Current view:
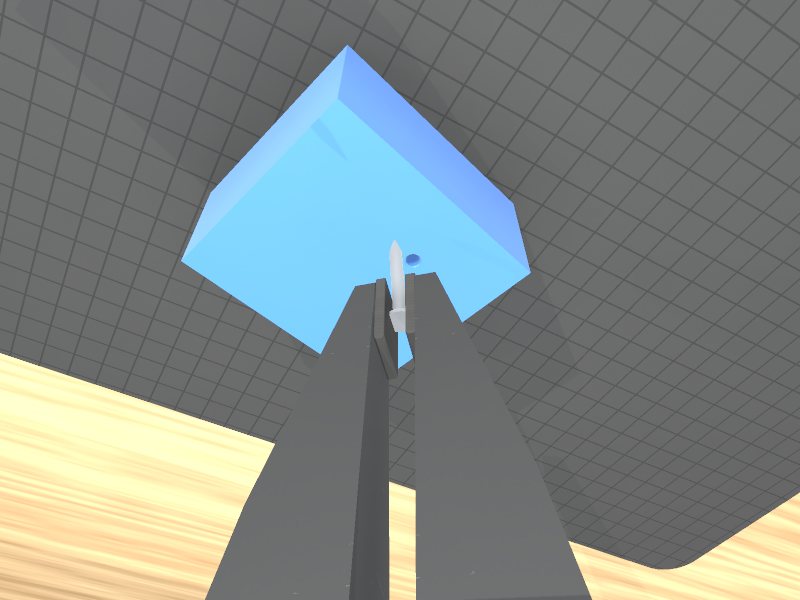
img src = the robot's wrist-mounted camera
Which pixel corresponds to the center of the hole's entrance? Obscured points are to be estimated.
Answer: [412, 260]

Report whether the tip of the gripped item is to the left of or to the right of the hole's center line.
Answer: Left

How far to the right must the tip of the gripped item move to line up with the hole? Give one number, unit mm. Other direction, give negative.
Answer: 5

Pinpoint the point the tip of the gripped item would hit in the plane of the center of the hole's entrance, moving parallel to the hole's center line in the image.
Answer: [394, 217]

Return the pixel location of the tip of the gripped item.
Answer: [394, 240]

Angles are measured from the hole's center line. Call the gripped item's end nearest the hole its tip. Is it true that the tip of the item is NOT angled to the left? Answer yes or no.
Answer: no

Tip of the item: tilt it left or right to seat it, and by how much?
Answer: Right by 3°

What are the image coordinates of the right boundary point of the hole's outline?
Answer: [420, 260]

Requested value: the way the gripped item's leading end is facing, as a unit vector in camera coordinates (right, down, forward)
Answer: [-0.05, -0.70, 0.71]

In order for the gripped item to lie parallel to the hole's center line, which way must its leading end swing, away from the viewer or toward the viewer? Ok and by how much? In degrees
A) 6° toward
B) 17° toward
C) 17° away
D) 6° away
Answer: D

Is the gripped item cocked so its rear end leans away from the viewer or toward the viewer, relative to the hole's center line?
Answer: Away

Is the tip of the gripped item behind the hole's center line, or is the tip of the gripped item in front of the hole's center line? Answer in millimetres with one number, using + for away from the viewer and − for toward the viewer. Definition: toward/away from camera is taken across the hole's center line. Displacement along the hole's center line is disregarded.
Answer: -15

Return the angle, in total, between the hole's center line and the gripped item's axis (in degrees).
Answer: 6°
